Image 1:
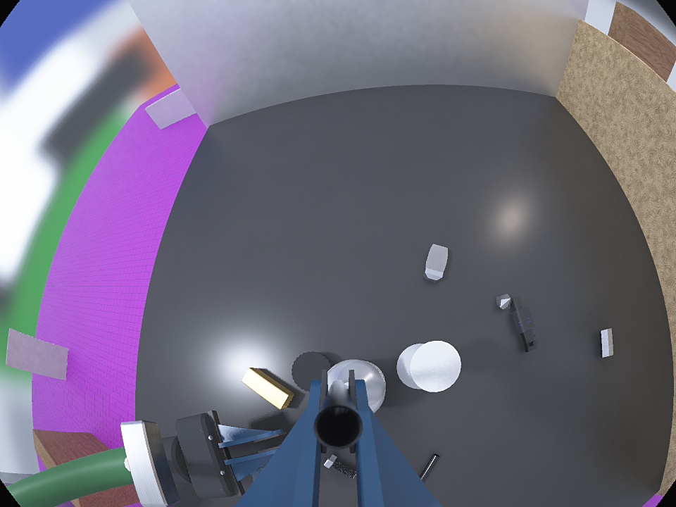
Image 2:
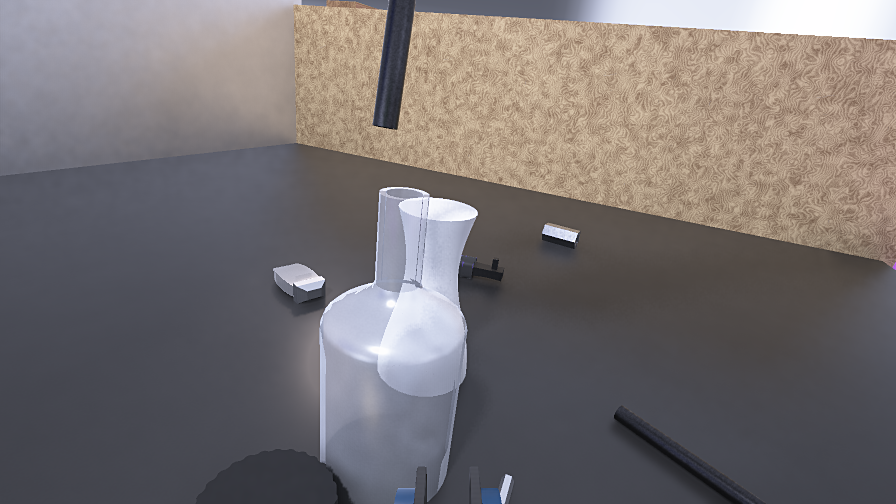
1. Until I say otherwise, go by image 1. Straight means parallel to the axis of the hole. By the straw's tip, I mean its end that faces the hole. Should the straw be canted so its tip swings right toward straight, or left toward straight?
Right
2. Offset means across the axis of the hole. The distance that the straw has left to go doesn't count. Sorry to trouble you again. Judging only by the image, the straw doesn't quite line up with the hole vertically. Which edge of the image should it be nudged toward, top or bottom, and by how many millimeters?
Bottom, 8.5 mm
